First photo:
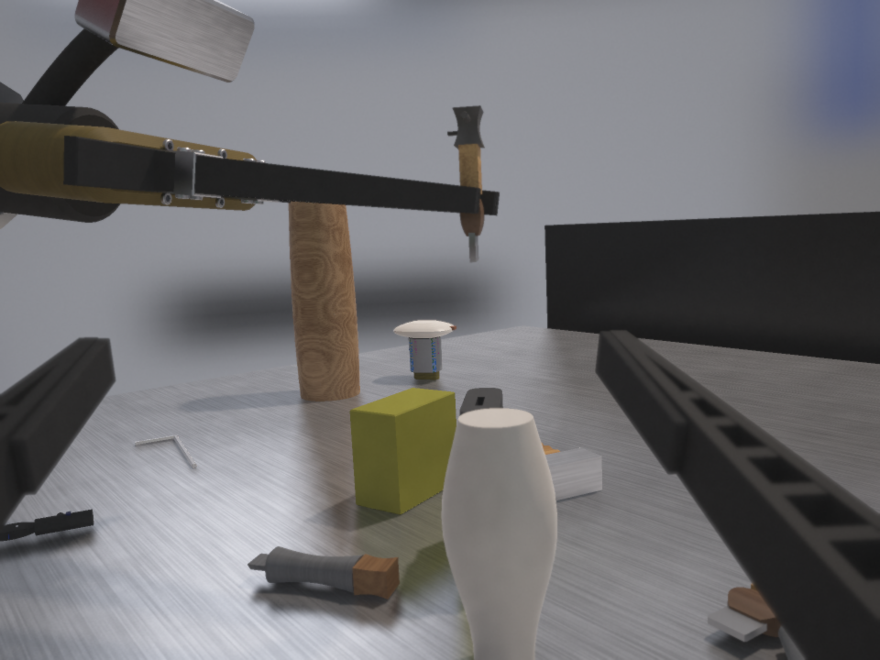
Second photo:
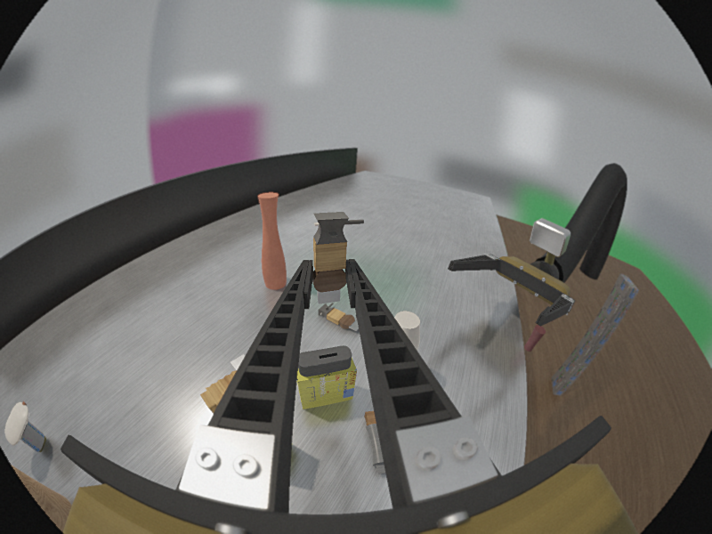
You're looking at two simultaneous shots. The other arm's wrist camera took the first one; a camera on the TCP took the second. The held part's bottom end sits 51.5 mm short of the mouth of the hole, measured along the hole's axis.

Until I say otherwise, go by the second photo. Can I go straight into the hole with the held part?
Yes. It's lined up and straight, so push it straight in.
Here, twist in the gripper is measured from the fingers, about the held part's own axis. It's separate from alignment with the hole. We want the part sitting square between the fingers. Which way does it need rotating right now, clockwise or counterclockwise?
It needs rotating clockwise, by 13°.
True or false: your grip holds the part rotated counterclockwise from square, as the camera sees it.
True
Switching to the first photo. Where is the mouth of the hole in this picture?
(480, 401)
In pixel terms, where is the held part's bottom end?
(474, 261)
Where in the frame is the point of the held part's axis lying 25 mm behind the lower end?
(471, 190)
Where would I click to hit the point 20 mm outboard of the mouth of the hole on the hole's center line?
(477, 347)
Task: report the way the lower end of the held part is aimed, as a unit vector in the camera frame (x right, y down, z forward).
[0.05, 0.99, 0.14]
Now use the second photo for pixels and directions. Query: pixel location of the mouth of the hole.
(328, 355)
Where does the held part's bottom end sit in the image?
(328, 301)
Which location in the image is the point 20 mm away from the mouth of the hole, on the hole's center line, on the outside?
(328, 337)
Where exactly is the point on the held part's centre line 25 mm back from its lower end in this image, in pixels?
(329, 265)
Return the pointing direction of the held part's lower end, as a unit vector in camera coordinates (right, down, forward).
[-0.07, 0.87, 0.49]
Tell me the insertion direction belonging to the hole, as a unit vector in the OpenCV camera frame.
[-0.07, 0.87, 0.49]
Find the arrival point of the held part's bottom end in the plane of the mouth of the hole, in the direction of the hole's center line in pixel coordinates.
(328, 355)
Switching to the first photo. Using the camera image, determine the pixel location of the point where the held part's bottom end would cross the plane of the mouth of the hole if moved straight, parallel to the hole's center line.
(480, 401)
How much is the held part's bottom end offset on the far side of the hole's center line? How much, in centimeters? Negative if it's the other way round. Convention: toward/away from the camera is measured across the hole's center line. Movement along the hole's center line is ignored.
0.0
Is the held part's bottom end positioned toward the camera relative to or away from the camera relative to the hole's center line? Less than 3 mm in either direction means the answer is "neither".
neither
